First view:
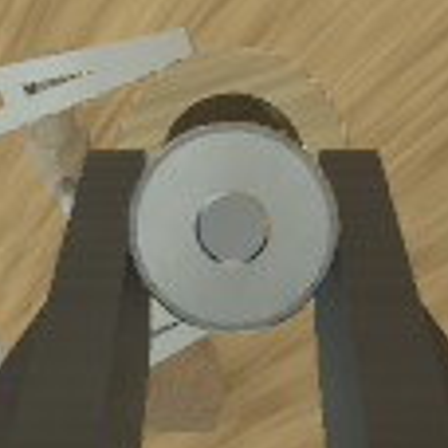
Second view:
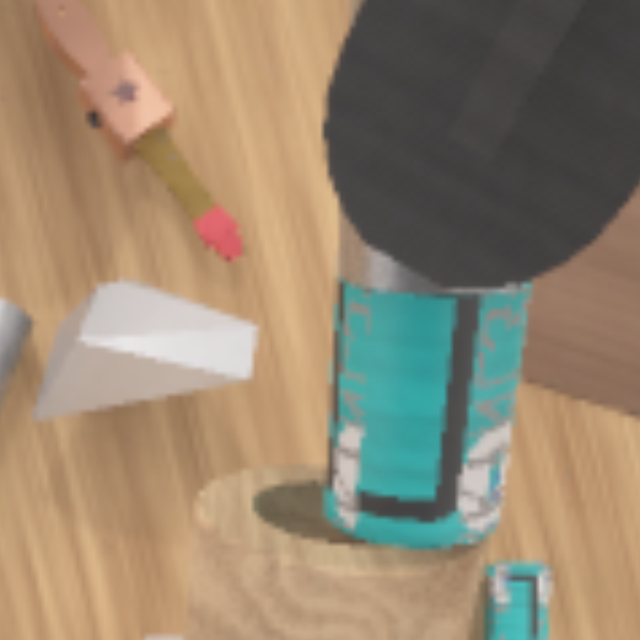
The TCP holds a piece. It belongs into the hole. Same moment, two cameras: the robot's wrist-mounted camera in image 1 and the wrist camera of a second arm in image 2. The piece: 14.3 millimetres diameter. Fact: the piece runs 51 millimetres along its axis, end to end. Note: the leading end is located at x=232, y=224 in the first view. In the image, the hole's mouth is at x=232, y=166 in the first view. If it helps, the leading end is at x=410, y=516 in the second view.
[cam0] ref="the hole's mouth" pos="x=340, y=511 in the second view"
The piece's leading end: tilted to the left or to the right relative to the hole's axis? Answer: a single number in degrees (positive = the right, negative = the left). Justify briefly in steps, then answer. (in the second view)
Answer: Leading end at x=410, y=516
10 mm back along its center line: x=421, y=399
If it were straight, that would be at x=431, y=398
The difference has a component of 10.0 px to the left
At about 12.84 px/mm, that's 10.0 / 12.84 = 0.8 mm
Its tail end leans asin(0.8 / 10) = 5° that way, so its leading end points to the right
Answer: 5
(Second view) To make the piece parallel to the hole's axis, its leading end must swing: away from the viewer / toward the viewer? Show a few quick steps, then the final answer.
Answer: If it were straight, the piece would be seen about 70° from end-on
It's seen about 67° from end-on
Its tail end leans 70 - 67 = 3° toward the viewer, so its leading end points away from the viewer
Answer: toward
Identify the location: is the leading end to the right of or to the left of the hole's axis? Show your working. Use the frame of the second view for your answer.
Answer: Leading end at x=410, y=516, hole at x=340, y=511
Gap along the axis ≈ 0.7 mm
Pushed straight in, it lands at x=409, y=524
Its miss has a component of 70.0 px to the right
Scale that way ≈ 11.99 px/mm
Offset = 70.0 / 11.99 = 5.8 mm
Answer: right
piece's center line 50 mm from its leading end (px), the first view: x=232, y=228
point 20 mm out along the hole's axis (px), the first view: x=246, y=174
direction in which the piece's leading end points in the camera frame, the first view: [0.01, 0.01, 1.00]
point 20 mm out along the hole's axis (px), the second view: x=375, y=268
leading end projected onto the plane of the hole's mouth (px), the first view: x=232, y=223
